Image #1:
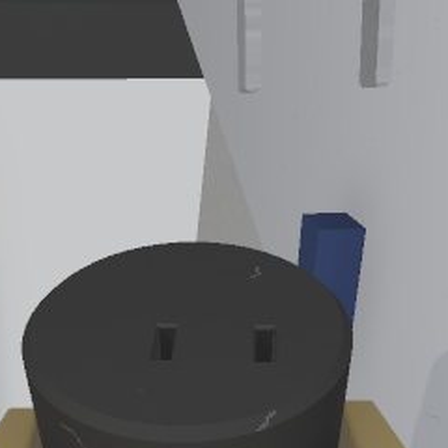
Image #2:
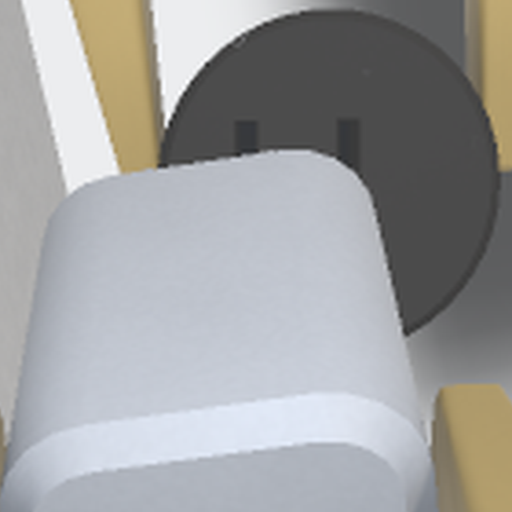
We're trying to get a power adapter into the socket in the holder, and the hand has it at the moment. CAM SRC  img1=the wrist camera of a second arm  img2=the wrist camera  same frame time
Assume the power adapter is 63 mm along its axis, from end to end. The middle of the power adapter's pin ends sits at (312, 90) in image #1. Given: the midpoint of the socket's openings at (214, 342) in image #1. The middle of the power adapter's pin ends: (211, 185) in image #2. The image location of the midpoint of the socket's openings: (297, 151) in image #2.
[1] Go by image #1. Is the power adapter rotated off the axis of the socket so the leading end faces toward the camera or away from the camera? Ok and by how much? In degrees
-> toward, 20°

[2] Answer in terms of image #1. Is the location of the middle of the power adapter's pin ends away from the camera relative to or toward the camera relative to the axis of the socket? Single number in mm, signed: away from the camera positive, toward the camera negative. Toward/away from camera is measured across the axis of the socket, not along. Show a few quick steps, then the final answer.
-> Leading end at (312, 90), socket at (214, 342)
Gap along the axis ≈ 30.0 mm
Pushed straight in, it lands at (293, 334)
Its miss has a component of 10.0 px away from the camera
Scale that way ≈ 4.7 px/mm
Offset = 10.0 / 4.7 = 2.1 mm
So: 2.1

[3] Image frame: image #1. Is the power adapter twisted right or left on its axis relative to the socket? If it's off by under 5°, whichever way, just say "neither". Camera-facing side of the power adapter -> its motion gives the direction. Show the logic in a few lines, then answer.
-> Across its leading end, its midline runs from (241, 93) to (381, 87)
Matched to the socket, that would run from (241, 93) to (383, 86)
So it's rolled about 8° right
So: right
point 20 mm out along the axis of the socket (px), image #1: (213, 193)
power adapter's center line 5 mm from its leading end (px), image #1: (313, 34)
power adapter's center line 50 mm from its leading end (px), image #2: (219, 450)
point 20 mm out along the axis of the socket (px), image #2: (302, 160)
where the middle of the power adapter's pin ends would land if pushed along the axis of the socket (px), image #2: (217, 168)

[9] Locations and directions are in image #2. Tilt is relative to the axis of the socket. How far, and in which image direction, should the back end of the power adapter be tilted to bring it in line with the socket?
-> 2° to the left
